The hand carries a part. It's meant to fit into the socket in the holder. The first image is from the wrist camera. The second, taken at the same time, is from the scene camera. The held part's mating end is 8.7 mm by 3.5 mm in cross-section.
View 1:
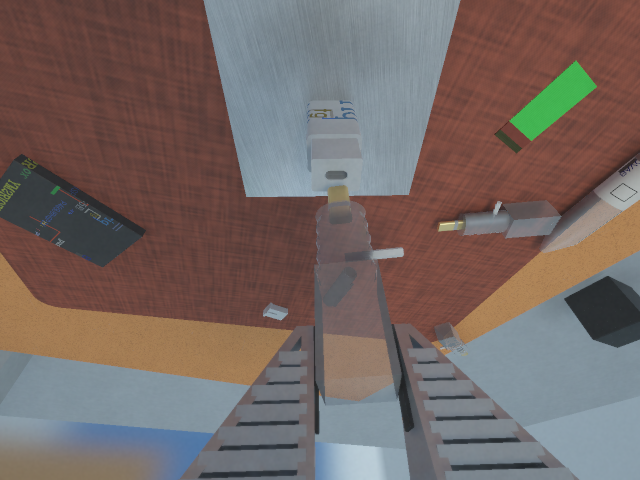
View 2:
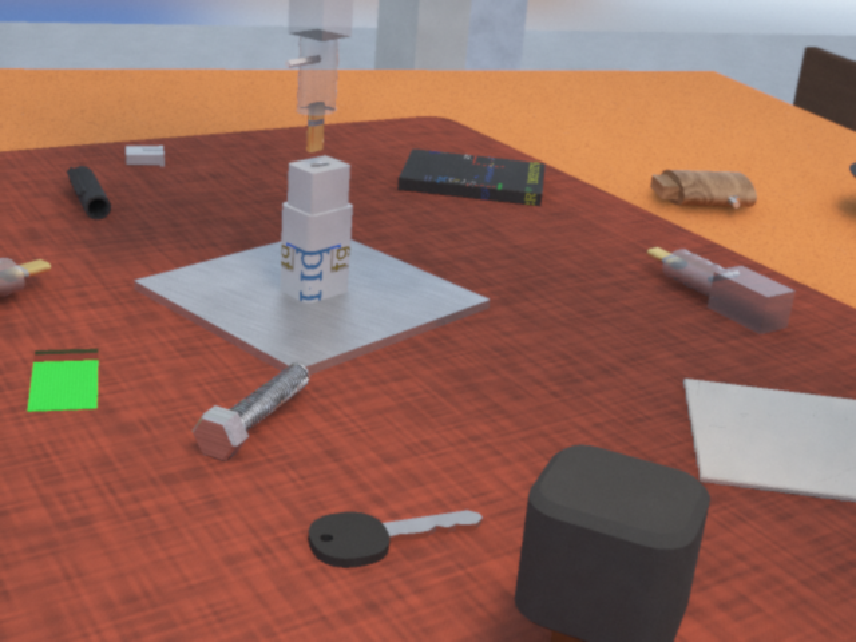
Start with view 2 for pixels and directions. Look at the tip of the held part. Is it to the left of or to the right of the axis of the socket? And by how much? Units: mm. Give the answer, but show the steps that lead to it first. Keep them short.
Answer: Leading end at (314, 150), socket at (319, 164)
Gap along the axis ≈ 5.6 mm
Pushed straight in, it lands at (314, 162)
Its miss has a component of 5.5 px left
Scale that way ≈ 2.37 px/mm
Offset = 5.5 / 2.37 = 2.3 mm
Answer: left, 2.3 mm
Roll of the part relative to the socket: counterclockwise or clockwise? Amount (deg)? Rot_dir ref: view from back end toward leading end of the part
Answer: counterclockwise, 8°
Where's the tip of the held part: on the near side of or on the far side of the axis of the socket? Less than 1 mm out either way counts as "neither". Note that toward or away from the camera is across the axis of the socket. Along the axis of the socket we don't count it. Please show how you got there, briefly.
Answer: View 2: leading end at (314, 150), socket at (319, 164)
View 1: leading end at (337, 189), socket at (336, 175)
Let g be the gap along the axis, d the offset away from view 2's camera, and s the offset to the right in view 2
s ≈ -2.3 mm
In view 2 it looks 5.9 mm out along the axis: 0.96 g + 0.29 d = 5.9
In view 1 it looks -0.1 mm across the axis (right is positive): -0.77 d - 0.64 s = -0.1
Solving: g = 5.5 mm, d = 2.0 mm
Answer: far side
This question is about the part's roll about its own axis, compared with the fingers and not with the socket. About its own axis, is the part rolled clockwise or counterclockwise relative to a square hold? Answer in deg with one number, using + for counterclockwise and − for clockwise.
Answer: 8
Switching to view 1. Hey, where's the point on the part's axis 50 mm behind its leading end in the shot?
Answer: (348, 285)
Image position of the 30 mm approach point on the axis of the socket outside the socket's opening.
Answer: (341, 222)
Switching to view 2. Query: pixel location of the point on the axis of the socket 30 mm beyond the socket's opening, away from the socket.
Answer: (322, 94)
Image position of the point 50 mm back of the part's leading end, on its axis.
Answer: (320, 30)
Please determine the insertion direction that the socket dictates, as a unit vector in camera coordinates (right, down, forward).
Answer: [-0.08, 0.91, 0.41]
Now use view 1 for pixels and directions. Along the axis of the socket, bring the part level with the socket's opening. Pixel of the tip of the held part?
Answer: (336, 181)
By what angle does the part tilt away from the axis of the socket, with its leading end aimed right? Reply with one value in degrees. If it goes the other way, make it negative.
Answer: 0
